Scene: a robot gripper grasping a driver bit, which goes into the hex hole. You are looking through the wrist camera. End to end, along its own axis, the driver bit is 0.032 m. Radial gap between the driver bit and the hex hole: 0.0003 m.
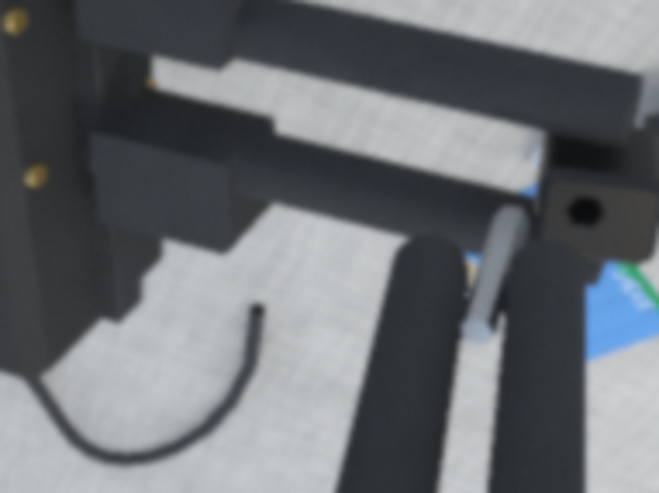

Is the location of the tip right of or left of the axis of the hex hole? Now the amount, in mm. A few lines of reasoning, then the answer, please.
Tip at (512, 218), hex hole at (585, 212)
Gap along the axis ≈ 6.1 mm
Pushed straight in, it lands at (514, 200)
Its miss has a component of 71.4 px left
Scale that way ≈ 5.59 px/mm
Offset = 71.4 / 5.59 = 12.8 mm
Final answer: Left, 12.8 mm
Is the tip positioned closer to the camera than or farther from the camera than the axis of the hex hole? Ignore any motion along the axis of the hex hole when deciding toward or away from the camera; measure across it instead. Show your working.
Tip at (512, 218), hex hole at (585, 212)
Gap along the axis ≈ 6.1 mm
Pushed straight in, it lands at (514, 200)
Its miss has a component of 8.1 px closer to the camera
Scale that way ≈ 4.74 px/mm
Offset = 8.1 / 4.74 = 1.7 mm
Final answer: Closer
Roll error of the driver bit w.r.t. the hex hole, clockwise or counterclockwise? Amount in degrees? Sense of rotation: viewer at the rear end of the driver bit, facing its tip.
Can't tell exactly from this view: somewhere between 17° clockwise and 11° counterclockwise. I'd look again from closer, or from another side.
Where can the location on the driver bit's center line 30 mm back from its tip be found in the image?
(479, 322)
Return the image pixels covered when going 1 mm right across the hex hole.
5.6
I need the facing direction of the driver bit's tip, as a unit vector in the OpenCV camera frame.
[0.21, -0.54, 0.81]
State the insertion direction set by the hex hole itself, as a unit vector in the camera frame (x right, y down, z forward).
[0.10, -0.55, 0.83]
